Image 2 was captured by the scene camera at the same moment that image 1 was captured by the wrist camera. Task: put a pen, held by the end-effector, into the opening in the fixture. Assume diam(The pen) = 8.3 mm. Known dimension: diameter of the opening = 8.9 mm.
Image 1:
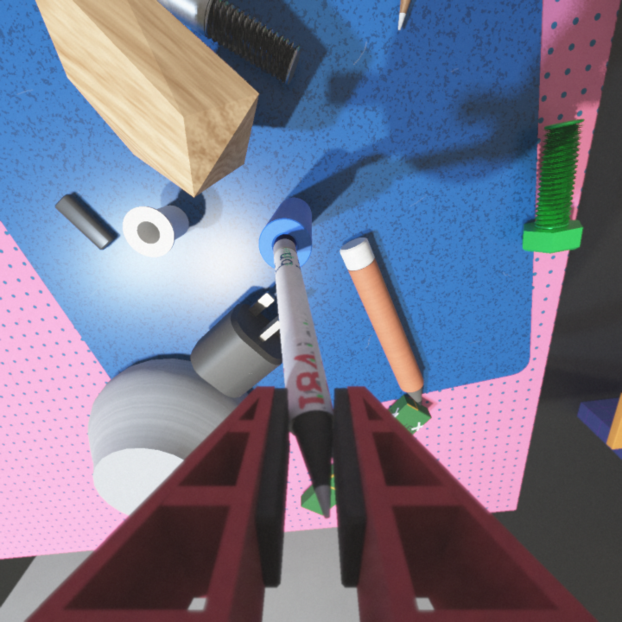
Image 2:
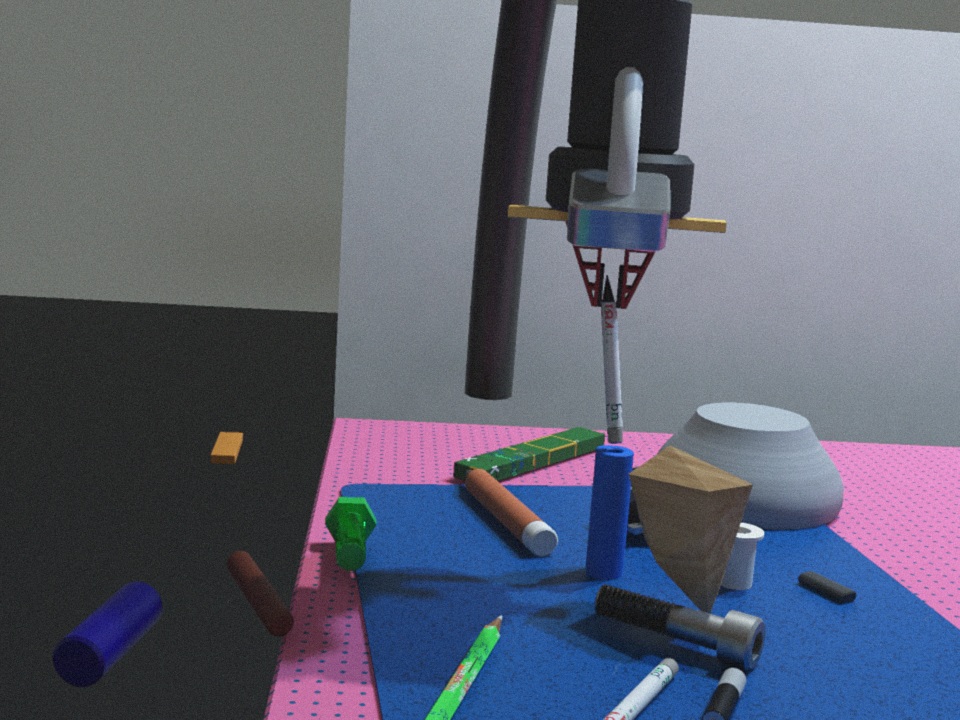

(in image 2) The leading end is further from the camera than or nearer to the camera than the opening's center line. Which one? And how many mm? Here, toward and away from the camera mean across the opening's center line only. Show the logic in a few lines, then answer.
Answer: Image 2: leading end at (615, 443), opening at (614, 450)
Image 1: leading end at (284, 248), opening at (285, 246)
Let g be the gap along the axis, d the offset away from image 2's camera, and s the offset to the right in image 2
s ≈ 0.0 mm
In image 2 it looks 3.8 mm out along the axis: 0.96 g + 0.27 d = 3.8
In image 1 it looks 1.0 mm out along the axis: 0.26 g + 0.93 d + 0.27 s = 1.0
Solving: g = 4.0 mm, d = 0.0 mm
Answer: 0.0 mm

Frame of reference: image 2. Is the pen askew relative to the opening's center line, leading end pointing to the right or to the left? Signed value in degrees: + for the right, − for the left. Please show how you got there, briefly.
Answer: Leading end at (615, 443)
50 mm back along its center line: (610, 349)
If it were straight, that would be at (623, 351)
The difference has a component of 13.2 px to the left
At about 1.9 px/mm, that's 13.2 / 1.9 = 6.9 mm
Its rear end leans asin(6.9 / 50) = 8° that way, so its leading end points to the right
Answer: 8

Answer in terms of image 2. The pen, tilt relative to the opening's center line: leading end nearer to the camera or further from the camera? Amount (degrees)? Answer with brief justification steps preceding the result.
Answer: If it were straight, the pen would be seen about 75° from end-on
It's seen about 84° from end-on
Its rear end leans 84 - 75 = 9° further from the camera, so its leading end points nearer to the camera
Answer: Nearer, 9°
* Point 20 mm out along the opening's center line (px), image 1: (280, 261)
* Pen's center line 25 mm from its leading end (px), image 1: (289, 282)
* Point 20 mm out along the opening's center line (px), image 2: (618, 414)
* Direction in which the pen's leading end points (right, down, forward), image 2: [0.05, 1.00, 0.03]
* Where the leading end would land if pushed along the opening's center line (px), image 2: (614, 450)
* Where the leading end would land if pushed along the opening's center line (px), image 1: (285, 245)
